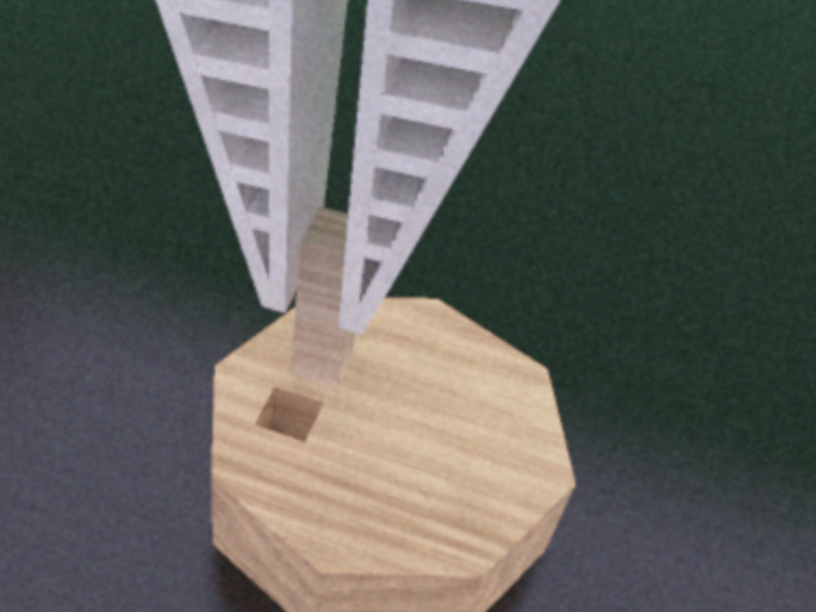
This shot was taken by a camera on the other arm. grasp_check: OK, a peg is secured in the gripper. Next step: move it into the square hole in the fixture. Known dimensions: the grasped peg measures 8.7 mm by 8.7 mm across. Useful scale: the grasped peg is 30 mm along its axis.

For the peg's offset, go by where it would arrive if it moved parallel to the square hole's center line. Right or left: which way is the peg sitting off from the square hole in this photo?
right
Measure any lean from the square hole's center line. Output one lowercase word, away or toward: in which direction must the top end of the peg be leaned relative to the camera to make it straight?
toward
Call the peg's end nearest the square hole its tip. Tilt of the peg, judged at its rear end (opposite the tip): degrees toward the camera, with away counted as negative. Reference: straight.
-2.2°
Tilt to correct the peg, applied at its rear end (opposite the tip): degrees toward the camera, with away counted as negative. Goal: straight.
2.2°
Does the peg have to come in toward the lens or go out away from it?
in
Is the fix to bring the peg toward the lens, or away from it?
Toward the lens, 6 mm.
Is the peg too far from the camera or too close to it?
Too far from the camera, by 6 mm.
